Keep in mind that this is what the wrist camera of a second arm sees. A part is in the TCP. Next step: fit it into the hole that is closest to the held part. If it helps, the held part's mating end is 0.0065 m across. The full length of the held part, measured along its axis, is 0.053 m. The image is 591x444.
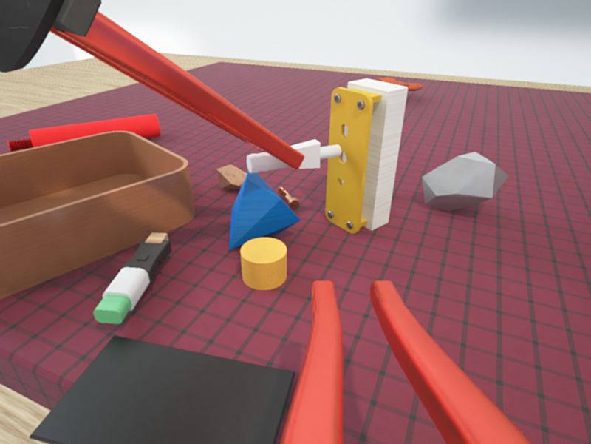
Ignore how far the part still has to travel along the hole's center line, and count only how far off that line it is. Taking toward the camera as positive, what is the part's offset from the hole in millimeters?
2.8 mm
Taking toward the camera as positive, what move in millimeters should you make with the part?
-2.8 mm
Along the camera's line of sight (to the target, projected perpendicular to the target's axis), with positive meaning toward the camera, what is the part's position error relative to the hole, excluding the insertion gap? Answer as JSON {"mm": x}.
{"mm": 2.8}
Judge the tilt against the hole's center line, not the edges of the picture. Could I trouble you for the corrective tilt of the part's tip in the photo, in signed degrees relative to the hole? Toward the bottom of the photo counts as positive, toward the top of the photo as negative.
-7.5°
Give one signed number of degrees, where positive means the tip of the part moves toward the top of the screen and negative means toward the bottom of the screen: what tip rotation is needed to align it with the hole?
7.5
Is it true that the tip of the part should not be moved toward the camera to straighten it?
Yes
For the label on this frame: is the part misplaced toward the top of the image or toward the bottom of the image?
Top
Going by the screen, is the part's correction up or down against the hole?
The correction is down on the screen.
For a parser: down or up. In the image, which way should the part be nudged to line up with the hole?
down
